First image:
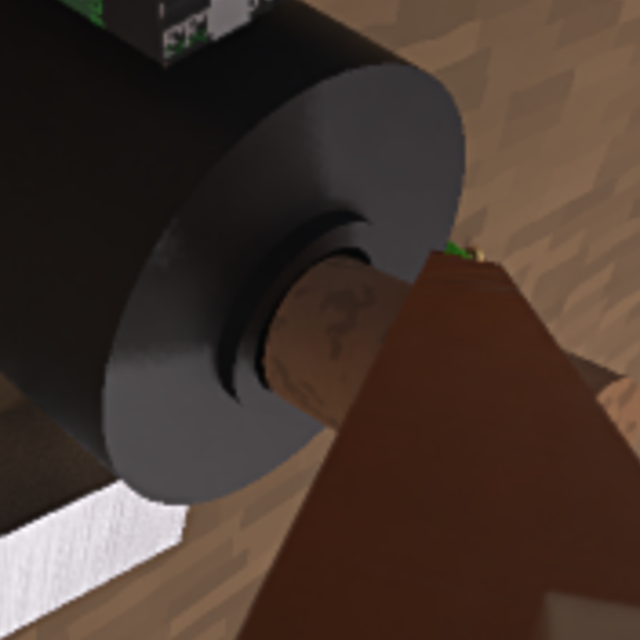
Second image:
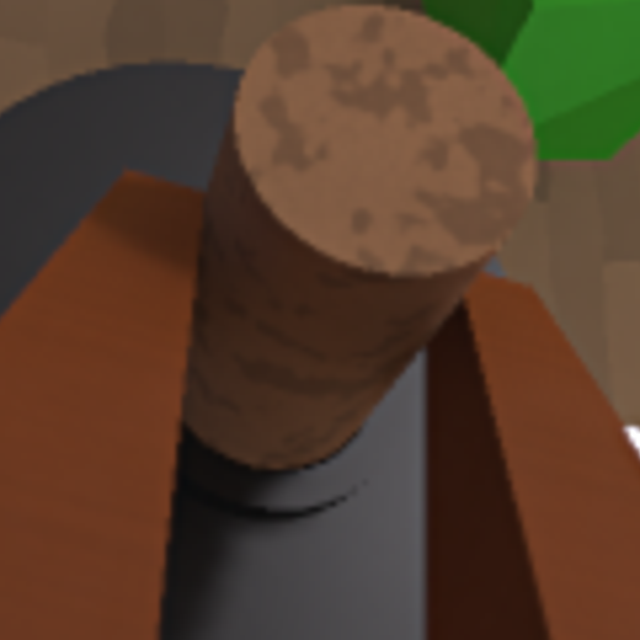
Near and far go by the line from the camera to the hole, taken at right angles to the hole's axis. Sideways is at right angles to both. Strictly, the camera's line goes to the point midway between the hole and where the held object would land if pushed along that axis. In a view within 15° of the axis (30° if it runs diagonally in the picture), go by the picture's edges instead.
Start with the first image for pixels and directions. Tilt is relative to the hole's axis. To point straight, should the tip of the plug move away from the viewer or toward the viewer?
toward

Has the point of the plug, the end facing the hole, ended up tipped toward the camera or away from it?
Away from it

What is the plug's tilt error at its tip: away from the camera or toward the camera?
The tip is off by 5° away from the camera.

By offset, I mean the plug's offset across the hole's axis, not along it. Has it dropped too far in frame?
Yes

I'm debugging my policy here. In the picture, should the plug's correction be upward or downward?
Upward

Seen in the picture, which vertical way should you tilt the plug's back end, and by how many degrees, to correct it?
Down, 7°

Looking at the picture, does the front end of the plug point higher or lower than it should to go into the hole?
lower

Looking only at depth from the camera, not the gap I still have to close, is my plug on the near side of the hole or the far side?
It's on the near side.
